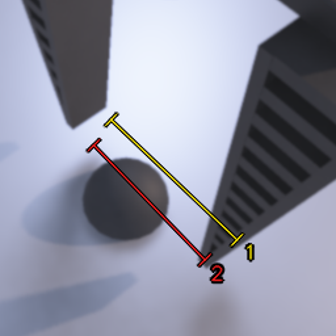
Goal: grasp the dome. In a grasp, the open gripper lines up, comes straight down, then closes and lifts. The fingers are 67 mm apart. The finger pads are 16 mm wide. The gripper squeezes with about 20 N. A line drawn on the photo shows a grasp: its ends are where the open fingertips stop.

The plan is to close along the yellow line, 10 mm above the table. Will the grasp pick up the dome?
No.
